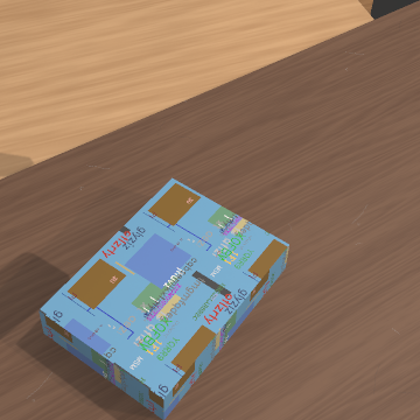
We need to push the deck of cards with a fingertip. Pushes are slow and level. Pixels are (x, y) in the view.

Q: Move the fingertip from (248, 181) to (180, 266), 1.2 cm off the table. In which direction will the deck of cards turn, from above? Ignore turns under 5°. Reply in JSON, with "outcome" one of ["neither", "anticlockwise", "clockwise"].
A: {"outcome": "neither"}
